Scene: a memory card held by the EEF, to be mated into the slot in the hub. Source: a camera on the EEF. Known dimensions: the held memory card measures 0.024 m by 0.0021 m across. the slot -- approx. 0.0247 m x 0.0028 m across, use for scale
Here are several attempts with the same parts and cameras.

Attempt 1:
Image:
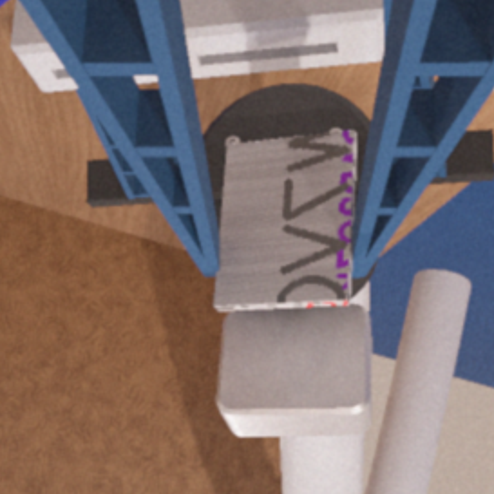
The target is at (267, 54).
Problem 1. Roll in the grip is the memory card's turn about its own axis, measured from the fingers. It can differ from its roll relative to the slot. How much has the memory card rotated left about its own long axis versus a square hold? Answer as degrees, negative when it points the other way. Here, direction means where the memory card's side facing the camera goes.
17
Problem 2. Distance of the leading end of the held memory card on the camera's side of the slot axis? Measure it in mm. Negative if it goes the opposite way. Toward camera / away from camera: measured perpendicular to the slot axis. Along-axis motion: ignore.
-9.3
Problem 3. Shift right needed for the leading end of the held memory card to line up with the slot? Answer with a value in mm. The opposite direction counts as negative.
-4.4
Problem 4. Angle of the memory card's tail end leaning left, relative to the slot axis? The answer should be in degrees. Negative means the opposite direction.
3
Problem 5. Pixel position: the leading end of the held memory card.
(290, 140)

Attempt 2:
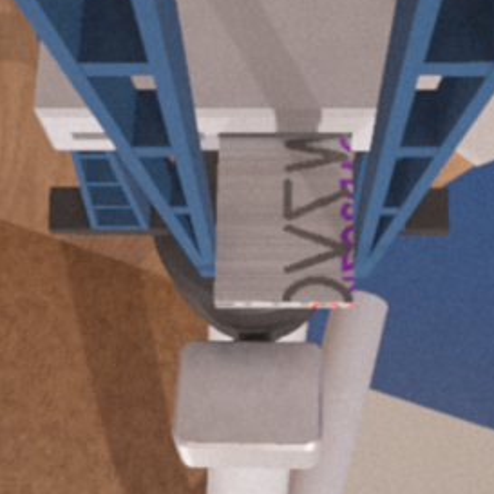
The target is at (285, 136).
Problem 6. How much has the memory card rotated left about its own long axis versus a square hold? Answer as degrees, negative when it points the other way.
0
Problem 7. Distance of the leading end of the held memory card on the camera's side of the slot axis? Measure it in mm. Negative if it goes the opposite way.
0.0
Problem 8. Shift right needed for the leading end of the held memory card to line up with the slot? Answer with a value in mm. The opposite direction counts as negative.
0.0
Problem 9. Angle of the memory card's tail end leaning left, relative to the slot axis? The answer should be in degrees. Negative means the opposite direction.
0
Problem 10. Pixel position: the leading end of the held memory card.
(285, 140)

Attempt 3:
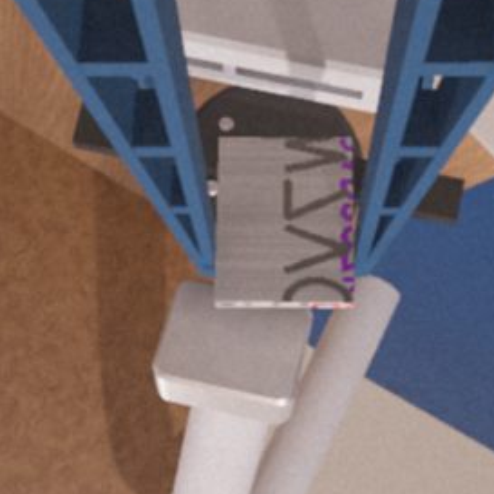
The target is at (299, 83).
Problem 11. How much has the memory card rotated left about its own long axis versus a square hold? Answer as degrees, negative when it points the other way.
-1
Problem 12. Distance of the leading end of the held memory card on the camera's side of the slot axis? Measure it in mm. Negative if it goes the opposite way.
2.2
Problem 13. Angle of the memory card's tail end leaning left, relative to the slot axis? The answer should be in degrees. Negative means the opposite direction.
-11
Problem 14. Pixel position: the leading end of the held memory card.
(285, 140)

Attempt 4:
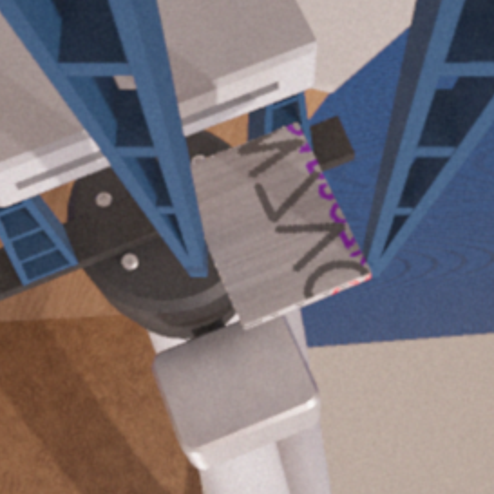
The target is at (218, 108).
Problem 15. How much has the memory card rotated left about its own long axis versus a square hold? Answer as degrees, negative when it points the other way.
0
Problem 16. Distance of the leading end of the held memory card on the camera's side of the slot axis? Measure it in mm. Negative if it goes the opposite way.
-0.1
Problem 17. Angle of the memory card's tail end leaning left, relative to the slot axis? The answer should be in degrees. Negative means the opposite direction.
0
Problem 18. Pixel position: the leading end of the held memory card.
(236, 148)
